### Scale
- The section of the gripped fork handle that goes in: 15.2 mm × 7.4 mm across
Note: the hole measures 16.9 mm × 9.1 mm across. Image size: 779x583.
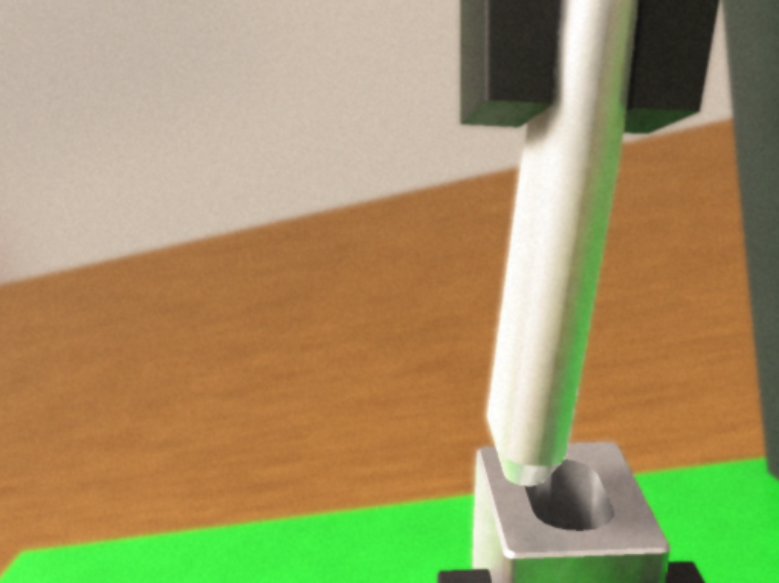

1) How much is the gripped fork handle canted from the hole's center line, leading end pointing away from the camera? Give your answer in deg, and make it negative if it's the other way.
-1
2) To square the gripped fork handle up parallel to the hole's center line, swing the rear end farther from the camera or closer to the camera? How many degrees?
1° closer
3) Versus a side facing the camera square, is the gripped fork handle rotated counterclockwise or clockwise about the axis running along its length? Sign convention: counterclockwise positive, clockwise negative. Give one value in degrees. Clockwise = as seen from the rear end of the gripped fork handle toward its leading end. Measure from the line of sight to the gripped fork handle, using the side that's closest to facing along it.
13
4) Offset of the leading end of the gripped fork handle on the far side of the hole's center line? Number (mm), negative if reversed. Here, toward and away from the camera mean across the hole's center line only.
-3.3
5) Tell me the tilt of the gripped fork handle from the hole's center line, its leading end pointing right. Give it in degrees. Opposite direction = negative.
-5
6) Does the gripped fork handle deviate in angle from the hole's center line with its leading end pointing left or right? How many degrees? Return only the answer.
5° left
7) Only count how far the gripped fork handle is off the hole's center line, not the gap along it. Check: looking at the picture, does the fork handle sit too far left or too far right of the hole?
Too far left
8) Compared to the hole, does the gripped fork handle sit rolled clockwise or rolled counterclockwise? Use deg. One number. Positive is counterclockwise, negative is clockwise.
0
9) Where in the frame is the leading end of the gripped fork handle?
[521, 466]
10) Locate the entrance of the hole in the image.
[566, 492]
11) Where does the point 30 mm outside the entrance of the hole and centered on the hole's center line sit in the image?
[588, 235]
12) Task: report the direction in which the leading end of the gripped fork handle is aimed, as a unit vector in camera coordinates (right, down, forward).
[-0.05, 0.85, 0.52]
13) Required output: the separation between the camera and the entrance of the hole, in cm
13.0 cm
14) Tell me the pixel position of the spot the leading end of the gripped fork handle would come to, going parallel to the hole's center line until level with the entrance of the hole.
[518, 503]
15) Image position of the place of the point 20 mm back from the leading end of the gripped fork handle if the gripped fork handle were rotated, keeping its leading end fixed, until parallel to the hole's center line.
[531, 293]
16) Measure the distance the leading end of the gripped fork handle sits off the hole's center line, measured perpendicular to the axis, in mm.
6.2
